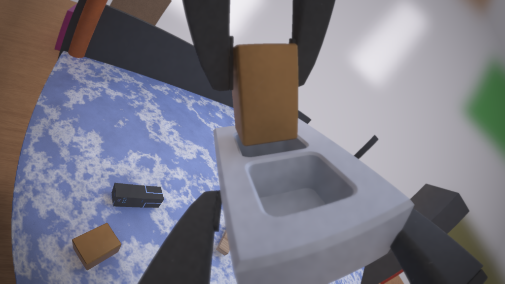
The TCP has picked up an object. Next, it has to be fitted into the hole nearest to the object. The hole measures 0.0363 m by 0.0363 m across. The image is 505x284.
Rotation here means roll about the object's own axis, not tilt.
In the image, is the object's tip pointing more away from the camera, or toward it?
away
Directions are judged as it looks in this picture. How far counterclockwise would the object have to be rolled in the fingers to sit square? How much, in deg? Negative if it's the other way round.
6
